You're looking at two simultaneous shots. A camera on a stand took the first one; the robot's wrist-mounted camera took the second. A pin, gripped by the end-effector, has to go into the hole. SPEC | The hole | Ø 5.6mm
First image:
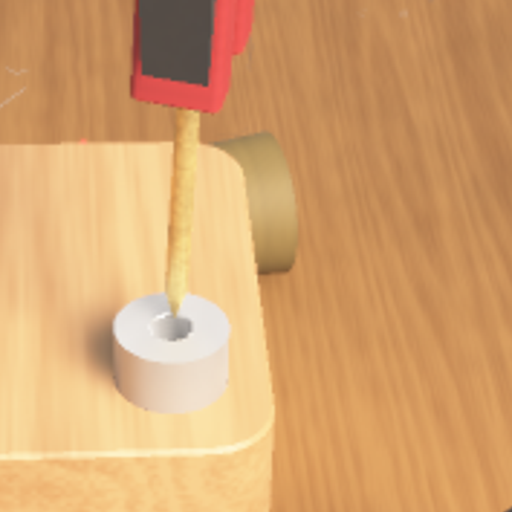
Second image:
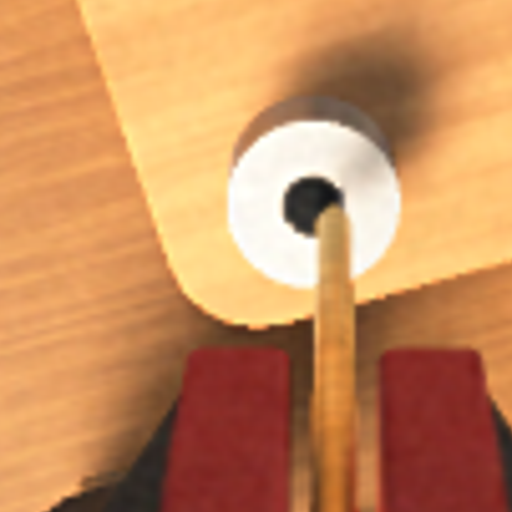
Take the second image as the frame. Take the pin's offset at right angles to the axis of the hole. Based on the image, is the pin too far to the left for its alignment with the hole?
No

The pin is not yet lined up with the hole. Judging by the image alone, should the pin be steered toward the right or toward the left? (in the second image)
Toward the left

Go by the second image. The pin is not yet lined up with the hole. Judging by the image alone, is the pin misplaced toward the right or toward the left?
Toward the right

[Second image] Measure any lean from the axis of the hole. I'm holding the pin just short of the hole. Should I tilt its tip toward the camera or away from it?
Away from the camera.

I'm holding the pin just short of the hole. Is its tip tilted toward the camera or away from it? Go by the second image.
Toward the camera.

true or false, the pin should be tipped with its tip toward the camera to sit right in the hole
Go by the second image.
false

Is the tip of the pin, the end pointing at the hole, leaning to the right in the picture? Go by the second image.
Yes

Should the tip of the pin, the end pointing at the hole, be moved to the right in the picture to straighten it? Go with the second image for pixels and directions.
No
